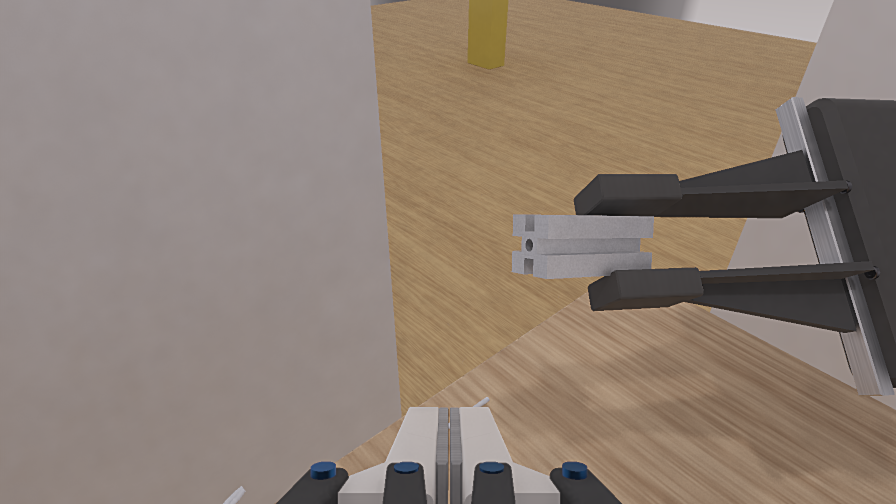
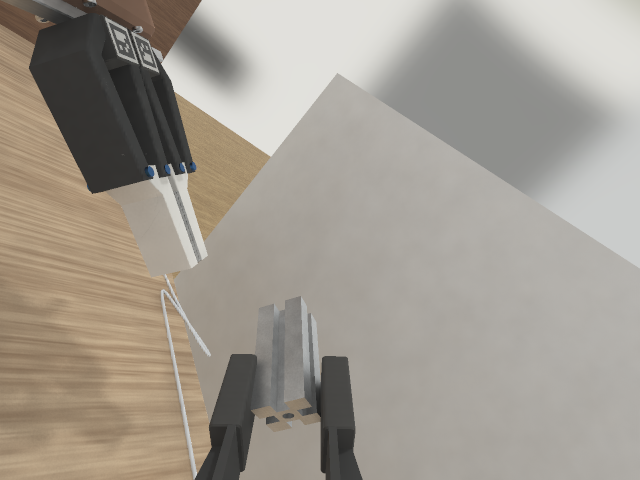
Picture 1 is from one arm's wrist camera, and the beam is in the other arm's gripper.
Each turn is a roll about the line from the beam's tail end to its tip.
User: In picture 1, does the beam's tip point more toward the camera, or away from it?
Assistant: Toward

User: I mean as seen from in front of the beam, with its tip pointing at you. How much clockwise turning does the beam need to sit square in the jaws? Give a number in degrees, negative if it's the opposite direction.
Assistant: -21

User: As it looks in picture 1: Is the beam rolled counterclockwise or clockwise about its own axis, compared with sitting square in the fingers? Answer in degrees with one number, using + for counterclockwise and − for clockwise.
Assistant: -21

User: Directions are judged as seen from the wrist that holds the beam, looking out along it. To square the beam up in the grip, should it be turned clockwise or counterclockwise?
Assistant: Clockwise

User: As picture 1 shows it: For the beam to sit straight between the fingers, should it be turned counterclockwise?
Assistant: Yes

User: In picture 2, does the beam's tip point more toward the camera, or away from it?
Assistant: Away
